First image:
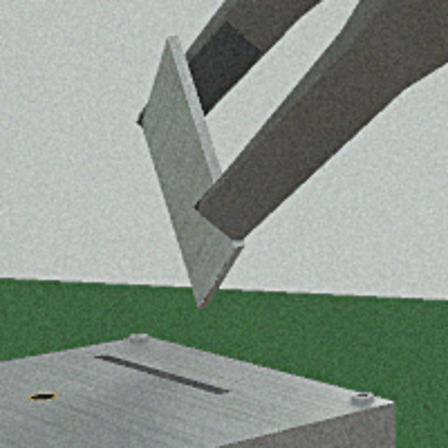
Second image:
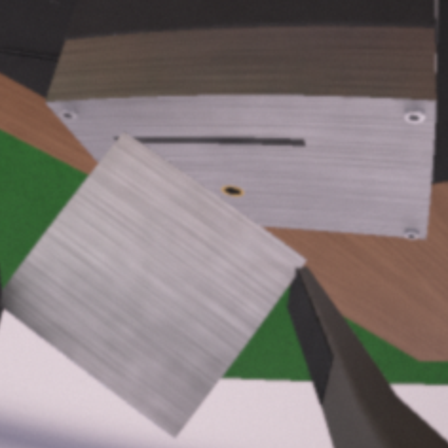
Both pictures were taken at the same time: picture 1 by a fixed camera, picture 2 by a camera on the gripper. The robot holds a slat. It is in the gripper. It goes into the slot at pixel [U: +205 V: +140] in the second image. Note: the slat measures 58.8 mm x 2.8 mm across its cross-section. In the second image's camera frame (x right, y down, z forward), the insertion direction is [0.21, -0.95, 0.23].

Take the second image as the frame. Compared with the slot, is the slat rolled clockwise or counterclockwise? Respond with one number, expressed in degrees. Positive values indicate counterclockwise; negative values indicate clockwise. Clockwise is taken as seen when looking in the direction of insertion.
-22

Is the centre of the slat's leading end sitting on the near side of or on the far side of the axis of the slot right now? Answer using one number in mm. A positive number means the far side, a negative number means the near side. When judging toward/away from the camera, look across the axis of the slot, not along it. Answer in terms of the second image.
-16.4

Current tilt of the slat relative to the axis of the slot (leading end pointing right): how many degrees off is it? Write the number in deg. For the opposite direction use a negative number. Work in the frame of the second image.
25

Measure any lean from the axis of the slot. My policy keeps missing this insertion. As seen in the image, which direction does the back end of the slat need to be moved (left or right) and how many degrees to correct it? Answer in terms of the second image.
Right, 25 degrees

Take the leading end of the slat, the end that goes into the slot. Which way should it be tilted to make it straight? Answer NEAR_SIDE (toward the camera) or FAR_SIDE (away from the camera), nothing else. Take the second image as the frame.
FAR_SIDE

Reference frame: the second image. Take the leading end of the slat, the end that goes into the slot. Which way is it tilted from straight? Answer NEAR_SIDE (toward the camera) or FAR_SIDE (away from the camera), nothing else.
NEAR_SIDE
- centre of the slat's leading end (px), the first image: (220,279)
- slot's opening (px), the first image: (158,373)
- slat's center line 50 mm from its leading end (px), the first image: (165,105)
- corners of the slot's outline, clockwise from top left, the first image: (92,357), (106,354), (232,391), (218,394)
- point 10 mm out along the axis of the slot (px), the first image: (156,336)
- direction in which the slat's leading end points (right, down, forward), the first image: [0.31, 0.94, -0.16]
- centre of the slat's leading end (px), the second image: (214,194)
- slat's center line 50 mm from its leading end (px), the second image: (98,348)
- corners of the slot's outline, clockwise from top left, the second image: (112,137), (303,138), (306,146), (118,143)
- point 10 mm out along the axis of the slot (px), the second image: (199,169)
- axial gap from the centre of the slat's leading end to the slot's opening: 24.6 mm
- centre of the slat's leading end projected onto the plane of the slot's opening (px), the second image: (228,115)
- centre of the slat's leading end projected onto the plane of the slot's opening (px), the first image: (224,371)

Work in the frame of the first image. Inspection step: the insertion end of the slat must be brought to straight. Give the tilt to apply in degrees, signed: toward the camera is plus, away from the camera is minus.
-23°

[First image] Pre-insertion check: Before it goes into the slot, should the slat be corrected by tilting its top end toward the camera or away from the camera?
Its top end should be tilted 23° toward the camera.
